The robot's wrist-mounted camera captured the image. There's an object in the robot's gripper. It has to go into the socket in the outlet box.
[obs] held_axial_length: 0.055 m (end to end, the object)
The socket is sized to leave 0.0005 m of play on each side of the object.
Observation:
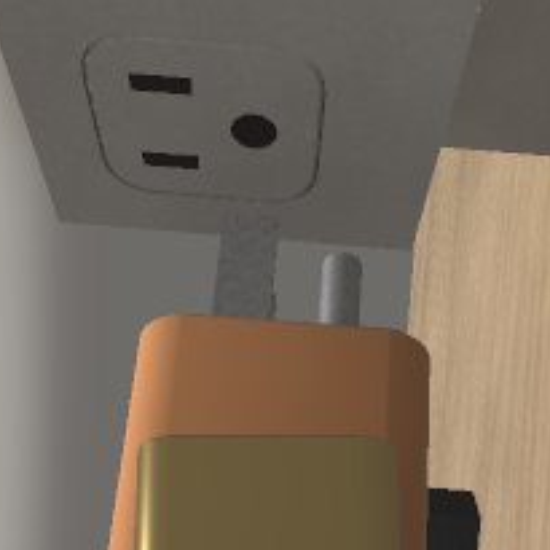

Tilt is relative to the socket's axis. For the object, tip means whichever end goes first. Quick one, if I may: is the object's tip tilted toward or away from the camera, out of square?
Away
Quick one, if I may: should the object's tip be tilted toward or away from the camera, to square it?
Toward
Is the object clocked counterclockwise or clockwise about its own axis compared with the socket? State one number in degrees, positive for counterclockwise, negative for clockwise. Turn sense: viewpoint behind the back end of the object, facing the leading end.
0.8
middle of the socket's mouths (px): (207, 127)
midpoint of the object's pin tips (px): (294, 259)
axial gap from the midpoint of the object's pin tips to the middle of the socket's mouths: 17.0 mm
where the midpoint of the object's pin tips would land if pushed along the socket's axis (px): (303, 138)
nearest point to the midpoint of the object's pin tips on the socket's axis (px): (194, 249)
